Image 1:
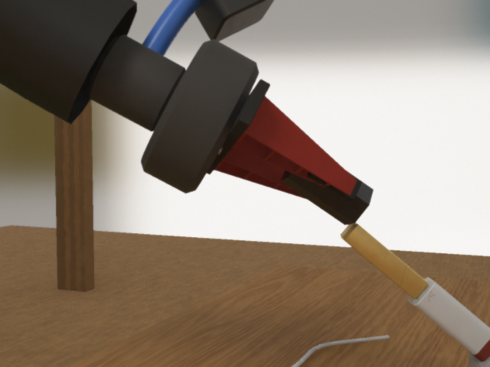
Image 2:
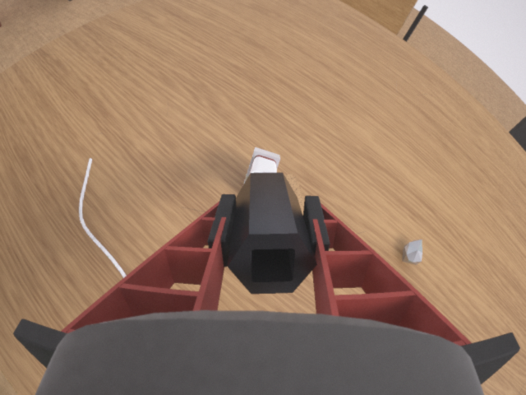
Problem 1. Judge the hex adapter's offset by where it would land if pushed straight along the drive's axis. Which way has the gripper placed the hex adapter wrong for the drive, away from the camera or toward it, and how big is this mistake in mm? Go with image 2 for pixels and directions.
Toward the camera, 13.9 mm.

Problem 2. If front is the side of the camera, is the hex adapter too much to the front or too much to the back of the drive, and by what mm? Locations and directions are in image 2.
Too much to the front, 13.9 mm.

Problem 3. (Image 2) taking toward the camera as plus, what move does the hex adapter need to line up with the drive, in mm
-13.9 mm

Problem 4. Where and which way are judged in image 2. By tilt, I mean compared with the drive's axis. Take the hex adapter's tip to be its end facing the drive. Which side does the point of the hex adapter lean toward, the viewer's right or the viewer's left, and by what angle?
The viewer's left, 3°

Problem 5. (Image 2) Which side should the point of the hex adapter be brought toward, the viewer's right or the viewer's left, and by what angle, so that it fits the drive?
The viewer's right, 3°

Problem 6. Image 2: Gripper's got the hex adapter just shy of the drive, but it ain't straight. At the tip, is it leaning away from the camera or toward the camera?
Toward

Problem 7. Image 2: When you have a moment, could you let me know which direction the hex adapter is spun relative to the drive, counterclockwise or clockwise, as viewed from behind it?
Counterclockwise

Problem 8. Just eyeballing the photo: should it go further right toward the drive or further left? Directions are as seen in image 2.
It should go further left.

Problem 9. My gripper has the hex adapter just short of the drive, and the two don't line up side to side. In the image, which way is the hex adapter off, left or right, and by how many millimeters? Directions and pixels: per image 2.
Right, 3.1 mm

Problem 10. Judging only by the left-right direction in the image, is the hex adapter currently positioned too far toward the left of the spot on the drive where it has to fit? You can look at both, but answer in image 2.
No
